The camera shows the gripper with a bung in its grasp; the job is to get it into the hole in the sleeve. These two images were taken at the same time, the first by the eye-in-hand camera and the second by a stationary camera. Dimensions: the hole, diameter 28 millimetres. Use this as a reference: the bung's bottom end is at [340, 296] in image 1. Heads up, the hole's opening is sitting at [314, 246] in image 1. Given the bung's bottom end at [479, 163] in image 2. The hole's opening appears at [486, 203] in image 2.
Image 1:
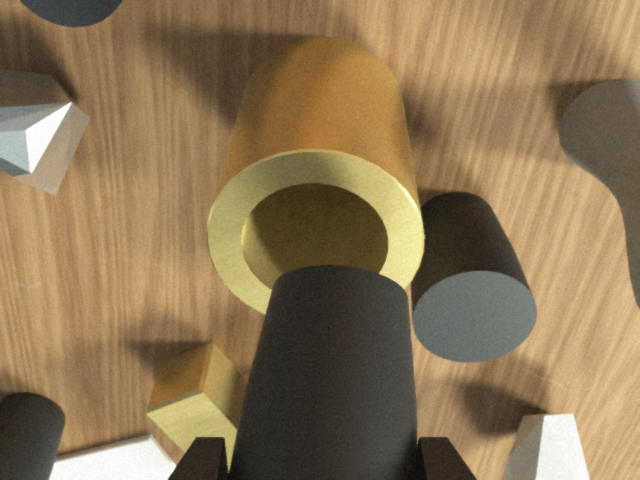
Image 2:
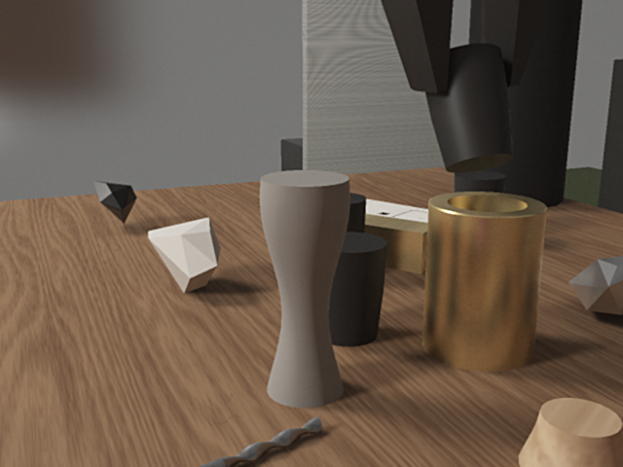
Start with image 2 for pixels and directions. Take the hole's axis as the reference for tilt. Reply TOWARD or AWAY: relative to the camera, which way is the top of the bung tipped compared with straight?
AWAY
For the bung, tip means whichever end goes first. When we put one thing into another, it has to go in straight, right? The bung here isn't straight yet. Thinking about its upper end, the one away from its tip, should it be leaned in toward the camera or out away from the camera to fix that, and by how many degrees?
In toward the camera, 22 degrees.
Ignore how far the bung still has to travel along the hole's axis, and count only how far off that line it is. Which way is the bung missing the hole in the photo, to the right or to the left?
It's missing it to the left.
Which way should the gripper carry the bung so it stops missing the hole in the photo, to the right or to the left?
It should carry it to the right.
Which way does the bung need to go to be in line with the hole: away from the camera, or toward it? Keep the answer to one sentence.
It needs to go away from the camera.
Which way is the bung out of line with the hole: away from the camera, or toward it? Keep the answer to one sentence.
It is out of line toward the camera.
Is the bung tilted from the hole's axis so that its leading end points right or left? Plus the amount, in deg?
right, 14 degrees
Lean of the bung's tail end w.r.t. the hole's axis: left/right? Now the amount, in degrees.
left, 14 degrees
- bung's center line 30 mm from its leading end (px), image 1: [323, 476]
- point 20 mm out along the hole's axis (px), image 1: [310, 317]
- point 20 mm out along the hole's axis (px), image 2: [490, 147]
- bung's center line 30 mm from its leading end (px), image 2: [464, 83]
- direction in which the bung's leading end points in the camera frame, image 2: [0.14, 0.98, -0.15]
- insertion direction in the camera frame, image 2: [0.00, 0.96, 0.26]
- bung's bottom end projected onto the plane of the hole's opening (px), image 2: [476, 204]
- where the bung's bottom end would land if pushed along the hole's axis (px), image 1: [340, 245]
